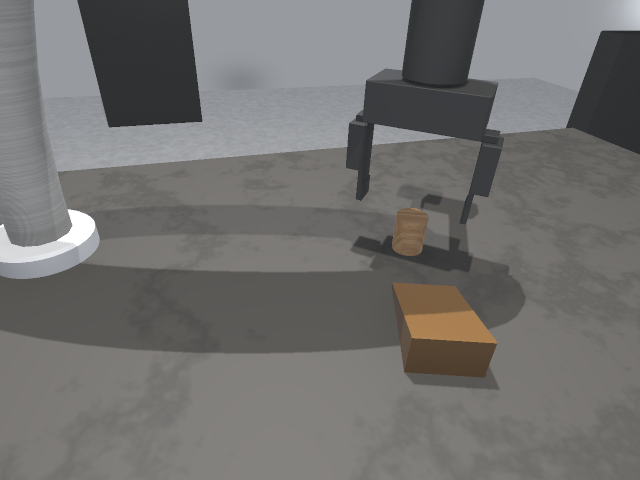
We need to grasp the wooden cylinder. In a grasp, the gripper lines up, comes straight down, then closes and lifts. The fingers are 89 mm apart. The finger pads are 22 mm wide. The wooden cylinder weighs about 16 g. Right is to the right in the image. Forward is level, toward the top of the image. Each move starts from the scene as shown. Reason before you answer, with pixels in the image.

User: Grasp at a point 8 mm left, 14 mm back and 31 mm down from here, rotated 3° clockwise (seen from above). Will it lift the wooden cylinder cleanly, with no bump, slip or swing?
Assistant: Open fingertips: [355, 230] and [447, 257]
Their height above the table: 22 mm
Way in: clear.
Between the pads: nothing. They close 4 mm to the side of it.
Answer: No

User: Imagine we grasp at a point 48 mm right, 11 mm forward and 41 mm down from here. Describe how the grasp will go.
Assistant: Open fingertips: [406, 228] and [498, 251]
Their height above the table: 12 mm
Way in: a finger hits the wooden cylinder at [406, 211].
Answer: A finger hits the wooden cylinder on the way in.

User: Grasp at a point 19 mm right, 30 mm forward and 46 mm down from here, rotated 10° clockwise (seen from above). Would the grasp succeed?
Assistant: Open fingertips: [378, 218] and [458, 246]
Their height above the table: 7 mm
Way in: clear.
The fingers overlap it by 30 mm from their tips.
They meet a corner or a slope.
That's too steep for friction to hold.
Answer: No

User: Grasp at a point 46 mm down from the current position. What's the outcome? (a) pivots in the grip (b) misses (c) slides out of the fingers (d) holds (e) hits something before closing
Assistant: Open fingertips: [360, 237] and [450, 260]
Their height above the table: 7 mm
Way in: clear.
The fingers overlap it by 30 mm from their tips.
Width at the pads: 29 mm
Once gripped, the pads press on it about 10° from head-on.
Weight: about 16 g
Center of mass: [409, 231], 10 mm horizontally from the middle of where it's gripped
The pads can hold that.
Answer: d

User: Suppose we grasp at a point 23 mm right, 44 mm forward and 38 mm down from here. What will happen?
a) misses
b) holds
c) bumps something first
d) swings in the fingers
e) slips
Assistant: Open fingertips: [378, 209] and [462, 229]
Their height above the table: 15 mm
Way in: clear.
Between the pads: nothing. They close 9 mm to the side of it.
Answer: a
